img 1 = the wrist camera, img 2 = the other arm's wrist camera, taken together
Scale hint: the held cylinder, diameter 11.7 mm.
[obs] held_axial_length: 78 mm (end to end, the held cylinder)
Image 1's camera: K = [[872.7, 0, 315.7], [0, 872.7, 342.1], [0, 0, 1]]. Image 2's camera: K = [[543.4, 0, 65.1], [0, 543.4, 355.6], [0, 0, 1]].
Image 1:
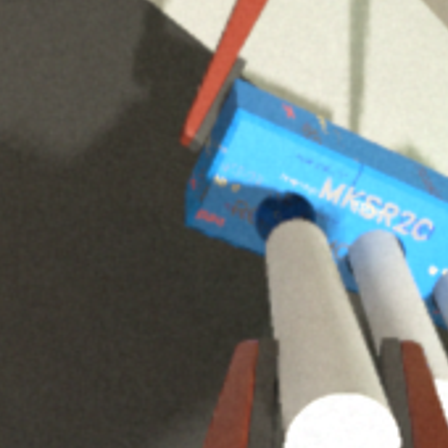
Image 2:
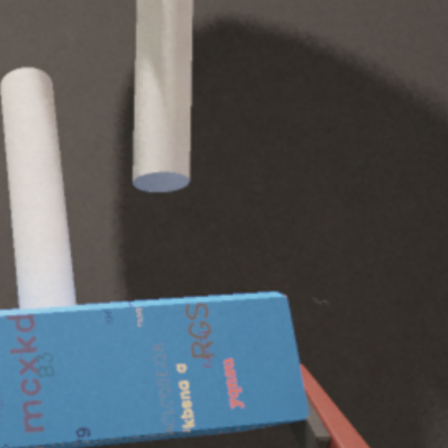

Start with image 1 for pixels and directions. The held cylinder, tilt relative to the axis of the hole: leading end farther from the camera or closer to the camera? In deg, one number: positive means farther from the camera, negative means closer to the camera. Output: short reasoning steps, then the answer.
If it were straight, the held cylinder would be seen about 27° from end-on
It's seen about 15° from end-on
Its tail end leans 27 - 15 = 12° closer to the camera, so its leading end points farther from the camera
Answer: 12
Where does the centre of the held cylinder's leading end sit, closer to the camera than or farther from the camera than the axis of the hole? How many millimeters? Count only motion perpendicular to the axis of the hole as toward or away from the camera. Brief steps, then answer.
Image 1: leading end at (297, 251), hole at (285, 219)
Image 2: leading end at (160, 182), hole at (158, 323)
Let g be the gap along the axis, d the offset away from image 1's camera, and s the offset to the right in image 1
s ≈ 1.1 mm
In image 1 it looks 6.1 mm out along the axis: 0.42 g + 0.91 d - 0.01 s = 6.1
In image 2 it looks 29.3 mm out along the axis: 0.97 g - 0.15 d + 0.19 s = 29.3
Solving: g = 29.0 mm, d = -6.7 mm
Answer: Closer, 6.7 mm
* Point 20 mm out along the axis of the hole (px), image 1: (293, 261)
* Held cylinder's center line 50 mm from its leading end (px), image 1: (319, 348)
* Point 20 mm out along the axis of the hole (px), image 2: (145, 234)
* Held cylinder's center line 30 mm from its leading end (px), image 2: (163, 44)
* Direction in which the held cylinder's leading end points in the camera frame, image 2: [-0.03, 1.00, -0.05]
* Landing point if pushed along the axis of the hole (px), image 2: (180, 313)
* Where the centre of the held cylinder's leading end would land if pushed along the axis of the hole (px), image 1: (285, 190)
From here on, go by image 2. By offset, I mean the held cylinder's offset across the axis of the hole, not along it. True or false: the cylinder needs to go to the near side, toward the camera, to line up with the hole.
False
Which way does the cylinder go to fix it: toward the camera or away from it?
Away from the camera, 4.9 mm.
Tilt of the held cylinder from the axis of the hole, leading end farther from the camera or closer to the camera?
Farther
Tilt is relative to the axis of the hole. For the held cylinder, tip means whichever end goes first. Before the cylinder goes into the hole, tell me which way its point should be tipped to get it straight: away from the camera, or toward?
Toward
